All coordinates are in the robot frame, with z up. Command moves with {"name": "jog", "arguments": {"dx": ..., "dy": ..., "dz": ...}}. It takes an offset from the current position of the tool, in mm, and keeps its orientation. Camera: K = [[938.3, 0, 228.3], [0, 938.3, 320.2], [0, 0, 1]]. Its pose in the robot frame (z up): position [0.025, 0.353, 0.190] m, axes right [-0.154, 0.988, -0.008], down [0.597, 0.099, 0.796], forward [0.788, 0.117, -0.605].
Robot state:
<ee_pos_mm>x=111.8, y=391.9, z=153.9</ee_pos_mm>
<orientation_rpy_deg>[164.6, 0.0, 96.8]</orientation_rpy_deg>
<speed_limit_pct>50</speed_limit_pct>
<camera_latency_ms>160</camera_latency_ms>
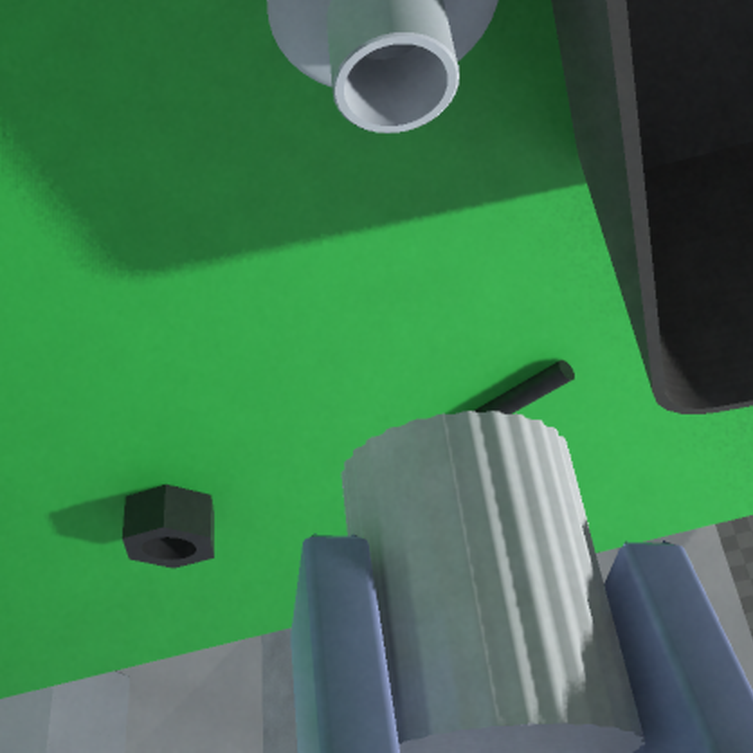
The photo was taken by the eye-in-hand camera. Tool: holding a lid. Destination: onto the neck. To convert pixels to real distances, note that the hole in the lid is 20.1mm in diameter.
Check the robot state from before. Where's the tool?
x=111.8, y=391.9, z=153.9
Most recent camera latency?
160 ms
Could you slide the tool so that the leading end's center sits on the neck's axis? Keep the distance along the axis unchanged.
{"name": "jog", "arguments": {"dx": -0.2, "dy": 0.1, "dz": 0.0}}
